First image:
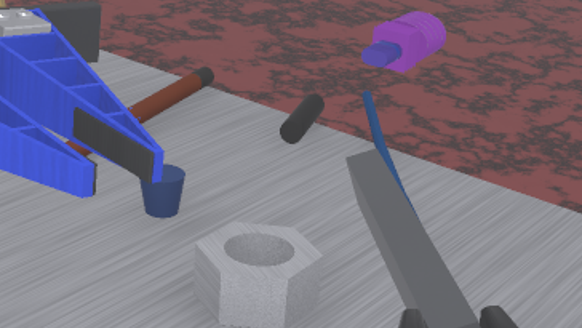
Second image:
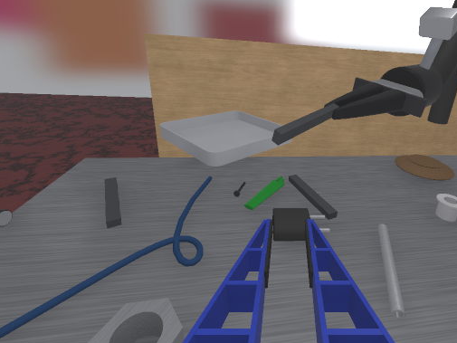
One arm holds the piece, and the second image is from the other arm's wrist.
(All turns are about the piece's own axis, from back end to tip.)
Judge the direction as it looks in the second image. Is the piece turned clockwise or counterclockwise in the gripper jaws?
clockwise
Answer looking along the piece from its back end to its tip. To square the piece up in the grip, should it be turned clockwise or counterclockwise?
clockwise
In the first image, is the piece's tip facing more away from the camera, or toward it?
away
